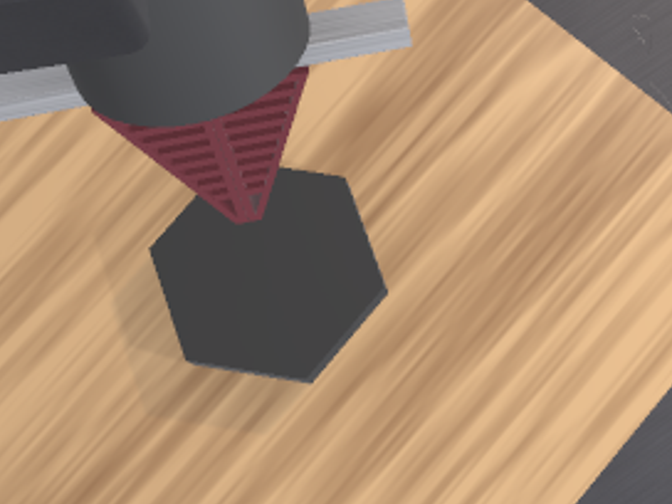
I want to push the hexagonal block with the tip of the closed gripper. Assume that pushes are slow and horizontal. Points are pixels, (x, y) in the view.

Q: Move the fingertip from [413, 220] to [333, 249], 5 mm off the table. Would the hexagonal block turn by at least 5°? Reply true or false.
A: false

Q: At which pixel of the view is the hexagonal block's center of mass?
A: [269, 271]

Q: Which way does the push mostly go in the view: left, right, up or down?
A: left
